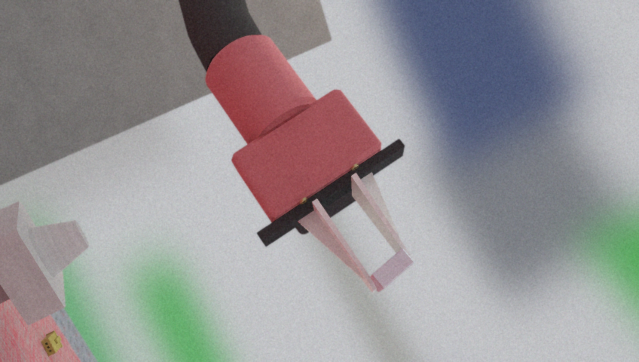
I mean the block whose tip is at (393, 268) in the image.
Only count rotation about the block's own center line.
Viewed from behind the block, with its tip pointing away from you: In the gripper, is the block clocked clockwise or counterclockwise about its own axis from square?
clockwise
